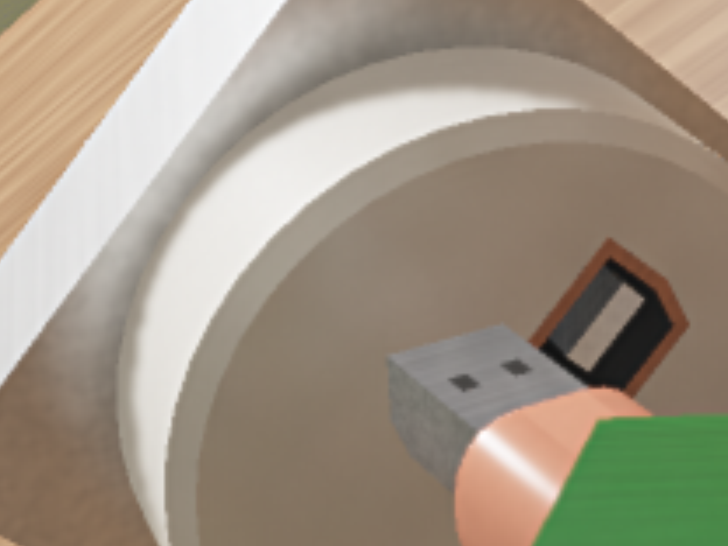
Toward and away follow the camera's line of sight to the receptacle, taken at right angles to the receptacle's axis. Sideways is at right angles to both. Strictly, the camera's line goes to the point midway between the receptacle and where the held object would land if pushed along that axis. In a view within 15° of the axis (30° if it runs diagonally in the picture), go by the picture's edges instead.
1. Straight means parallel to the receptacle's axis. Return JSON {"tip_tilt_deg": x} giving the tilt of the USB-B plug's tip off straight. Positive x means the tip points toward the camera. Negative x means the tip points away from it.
{"tip_tilt_deg": 6}

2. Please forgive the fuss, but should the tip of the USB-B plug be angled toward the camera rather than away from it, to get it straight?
No

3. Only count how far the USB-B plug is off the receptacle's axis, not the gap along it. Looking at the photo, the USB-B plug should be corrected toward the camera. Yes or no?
No

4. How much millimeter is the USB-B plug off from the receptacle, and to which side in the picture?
10 mm to the left

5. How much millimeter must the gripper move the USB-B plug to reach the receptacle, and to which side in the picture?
10 mm to the right

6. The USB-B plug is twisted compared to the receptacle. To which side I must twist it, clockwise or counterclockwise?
Counterclockwise

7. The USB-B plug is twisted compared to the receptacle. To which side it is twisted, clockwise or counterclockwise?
Clockwise

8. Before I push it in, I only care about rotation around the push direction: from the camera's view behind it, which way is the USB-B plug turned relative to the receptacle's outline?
Clockwise

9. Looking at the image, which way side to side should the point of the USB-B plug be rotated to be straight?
Right

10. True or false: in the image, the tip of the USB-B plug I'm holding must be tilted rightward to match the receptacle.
True

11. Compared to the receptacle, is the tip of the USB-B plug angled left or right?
Left.
